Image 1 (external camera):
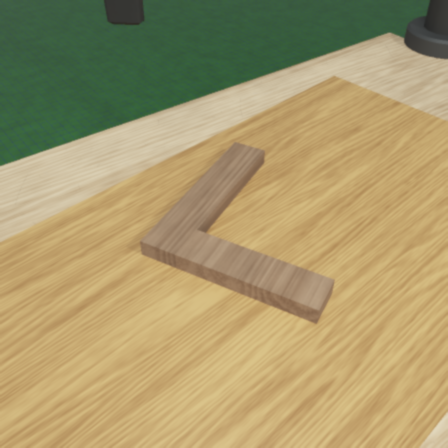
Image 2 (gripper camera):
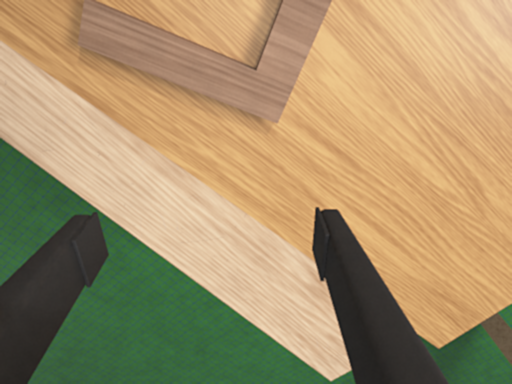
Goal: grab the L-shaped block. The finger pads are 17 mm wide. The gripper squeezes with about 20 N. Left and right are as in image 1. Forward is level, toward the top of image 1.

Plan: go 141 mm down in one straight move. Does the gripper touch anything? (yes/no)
no
